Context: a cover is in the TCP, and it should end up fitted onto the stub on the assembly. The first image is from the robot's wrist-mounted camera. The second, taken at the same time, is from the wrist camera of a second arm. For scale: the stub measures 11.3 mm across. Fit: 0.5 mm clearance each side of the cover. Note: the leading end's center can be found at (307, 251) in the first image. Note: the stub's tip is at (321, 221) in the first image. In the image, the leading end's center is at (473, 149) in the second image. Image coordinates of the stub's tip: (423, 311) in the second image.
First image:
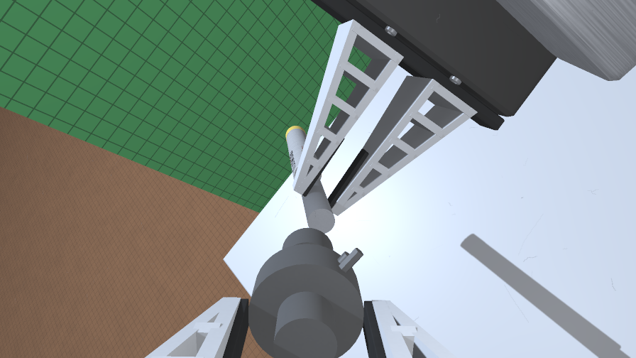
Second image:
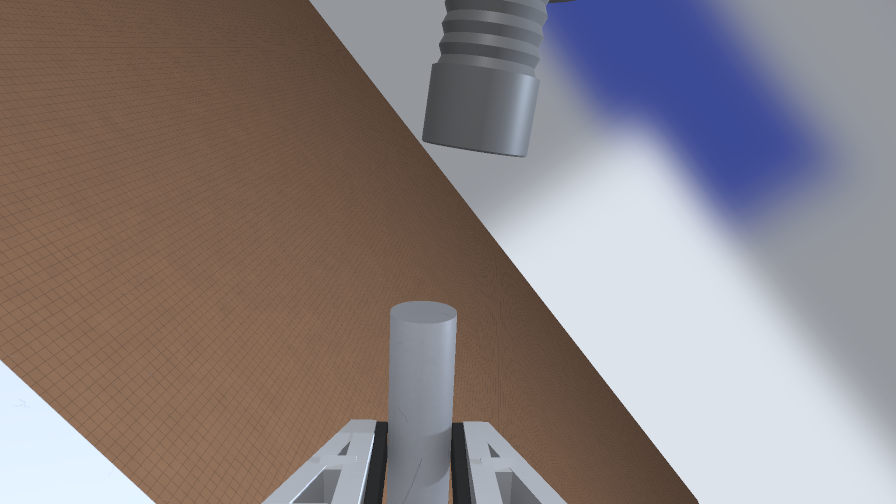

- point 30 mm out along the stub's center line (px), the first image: (332, 257)
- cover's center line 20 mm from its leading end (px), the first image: (307, 281)
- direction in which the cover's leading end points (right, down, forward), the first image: [-0.01, -0.25, 0.97]
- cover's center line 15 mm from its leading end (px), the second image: (489, 54)
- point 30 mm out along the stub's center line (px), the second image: (429, 130)
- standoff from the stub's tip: 27.2 mm
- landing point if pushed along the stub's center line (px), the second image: (465, 306)
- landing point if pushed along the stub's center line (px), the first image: (301, 219)

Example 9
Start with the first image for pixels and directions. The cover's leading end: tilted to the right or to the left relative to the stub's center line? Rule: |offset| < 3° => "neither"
right

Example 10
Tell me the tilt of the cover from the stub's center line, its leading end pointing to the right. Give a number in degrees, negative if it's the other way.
+4.9

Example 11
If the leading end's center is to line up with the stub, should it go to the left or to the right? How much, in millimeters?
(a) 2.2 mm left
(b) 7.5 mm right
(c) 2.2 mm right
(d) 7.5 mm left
b

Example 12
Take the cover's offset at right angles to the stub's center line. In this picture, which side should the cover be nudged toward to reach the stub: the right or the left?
It should be nudged toward the right.

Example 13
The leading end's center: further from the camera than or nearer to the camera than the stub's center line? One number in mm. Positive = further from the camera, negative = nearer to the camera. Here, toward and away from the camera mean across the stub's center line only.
-3.0

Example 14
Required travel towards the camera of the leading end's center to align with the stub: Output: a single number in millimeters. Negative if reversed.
-3.0

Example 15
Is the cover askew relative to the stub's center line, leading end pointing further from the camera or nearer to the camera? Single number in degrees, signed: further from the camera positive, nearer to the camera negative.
+4.0

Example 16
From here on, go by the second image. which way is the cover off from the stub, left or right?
right

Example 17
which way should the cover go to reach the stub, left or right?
left
